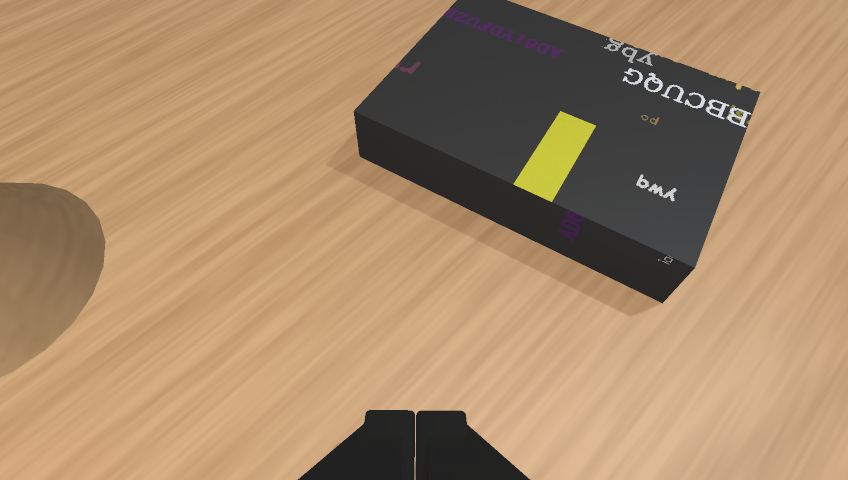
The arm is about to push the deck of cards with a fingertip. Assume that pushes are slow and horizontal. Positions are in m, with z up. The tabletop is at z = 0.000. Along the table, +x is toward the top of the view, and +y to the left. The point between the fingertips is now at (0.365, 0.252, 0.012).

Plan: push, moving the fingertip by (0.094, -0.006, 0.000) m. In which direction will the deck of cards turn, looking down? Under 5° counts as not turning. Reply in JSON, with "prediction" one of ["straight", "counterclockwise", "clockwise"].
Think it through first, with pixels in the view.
The push goes from (415, 425) to (438, 95).
In the view, it goes mostly up.
The center of mass is at (554, 125). Projected to the push's height, it's at (556, 118).
The push's line passes left of the center of mass.
Pushing up, left of the center of mass, turns it clockwise.
Answer: {"prediction": "clockwise"}
